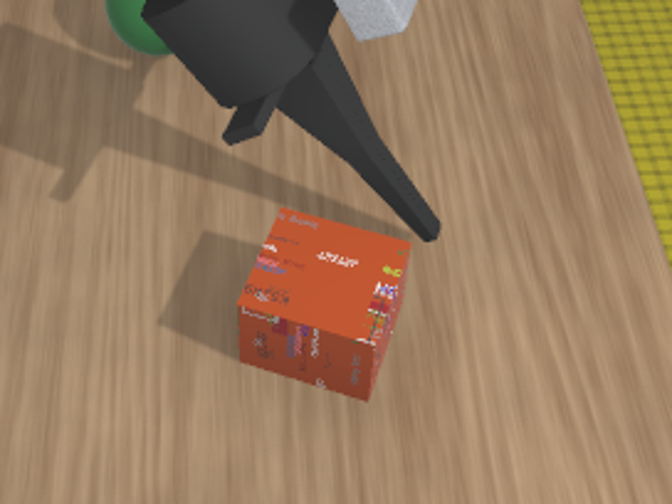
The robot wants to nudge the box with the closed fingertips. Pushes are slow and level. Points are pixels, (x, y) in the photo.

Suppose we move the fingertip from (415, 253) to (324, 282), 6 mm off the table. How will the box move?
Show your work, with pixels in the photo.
In the photo, it goes mostly left.
The center of mass is at (324, 303). Projected to the push's height, it's at (322, 324).
The push's line passes above the center of mass.
Pushing left, above the center of mass, turns it counterclockwise.
Answer: It slides, and turns counterclockwise by about 20° (seen from above).
